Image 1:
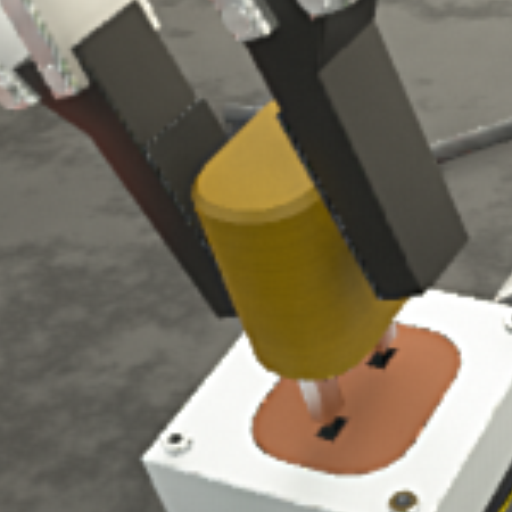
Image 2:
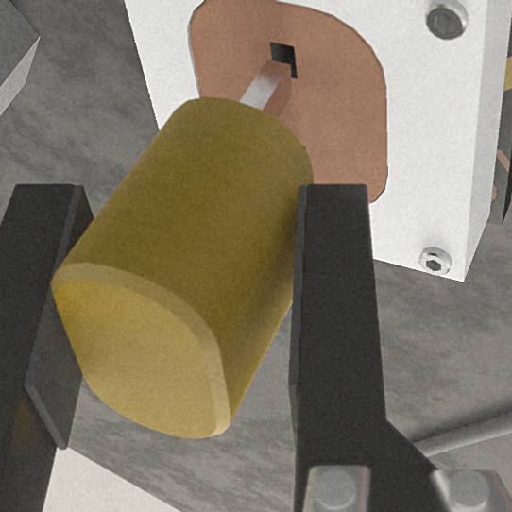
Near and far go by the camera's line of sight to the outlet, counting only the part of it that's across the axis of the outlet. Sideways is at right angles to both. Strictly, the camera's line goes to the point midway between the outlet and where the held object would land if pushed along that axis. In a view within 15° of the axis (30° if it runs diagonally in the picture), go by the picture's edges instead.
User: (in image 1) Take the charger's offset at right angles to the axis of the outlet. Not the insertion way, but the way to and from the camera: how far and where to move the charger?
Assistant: 0.9 mm closer to the camera

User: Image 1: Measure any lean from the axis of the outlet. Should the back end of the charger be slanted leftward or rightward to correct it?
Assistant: It should be slanted rightward.

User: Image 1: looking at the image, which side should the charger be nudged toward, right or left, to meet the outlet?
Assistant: left

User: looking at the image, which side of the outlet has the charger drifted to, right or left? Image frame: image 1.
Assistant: right

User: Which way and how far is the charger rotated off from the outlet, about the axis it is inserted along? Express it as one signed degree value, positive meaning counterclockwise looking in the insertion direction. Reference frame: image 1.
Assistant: -2°

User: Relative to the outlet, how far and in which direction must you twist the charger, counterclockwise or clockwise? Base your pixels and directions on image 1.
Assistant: Twist it 2° counterclockwise.

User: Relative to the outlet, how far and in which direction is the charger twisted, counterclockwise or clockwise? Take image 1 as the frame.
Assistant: It's twisted 2° clockwise.
